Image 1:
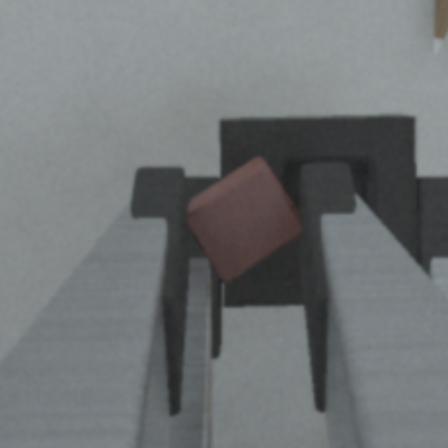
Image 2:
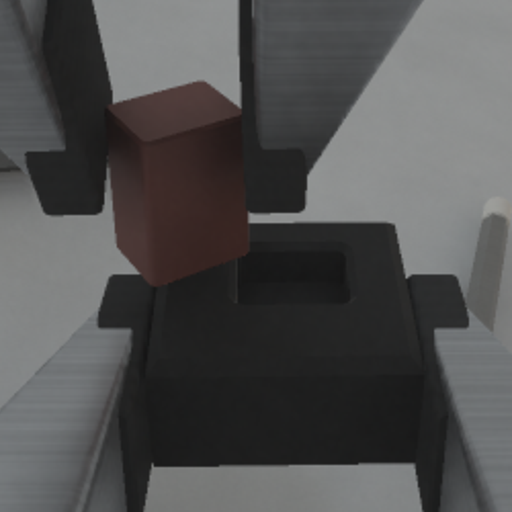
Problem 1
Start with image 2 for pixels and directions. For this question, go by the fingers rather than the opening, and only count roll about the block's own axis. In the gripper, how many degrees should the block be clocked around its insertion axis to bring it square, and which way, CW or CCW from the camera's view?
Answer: 32° CW

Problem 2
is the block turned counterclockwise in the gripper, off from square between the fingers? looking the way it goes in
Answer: yes

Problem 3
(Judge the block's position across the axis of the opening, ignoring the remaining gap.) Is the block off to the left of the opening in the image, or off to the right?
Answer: It's off to the left.

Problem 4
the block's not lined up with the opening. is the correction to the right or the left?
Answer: to the right

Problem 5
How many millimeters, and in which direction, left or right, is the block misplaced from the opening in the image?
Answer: 15.3 mm, left

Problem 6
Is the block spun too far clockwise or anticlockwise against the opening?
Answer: anticlockwise

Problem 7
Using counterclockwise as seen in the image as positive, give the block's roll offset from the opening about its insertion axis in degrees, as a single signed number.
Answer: 32

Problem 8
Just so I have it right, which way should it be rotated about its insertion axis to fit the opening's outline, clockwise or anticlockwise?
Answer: Clockwise
